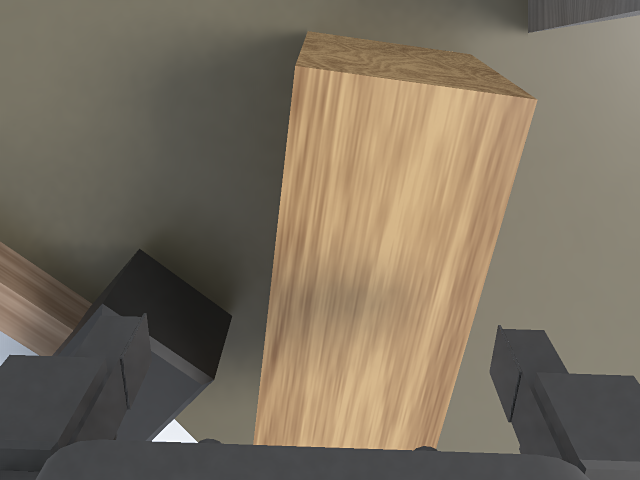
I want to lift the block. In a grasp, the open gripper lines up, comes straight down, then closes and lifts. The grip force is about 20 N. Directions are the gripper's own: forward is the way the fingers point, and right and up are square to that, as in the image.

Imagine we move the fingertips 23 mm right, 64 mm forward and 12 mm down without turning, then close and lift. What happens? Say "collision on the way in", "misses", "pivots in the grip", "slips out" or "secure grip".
secure grip
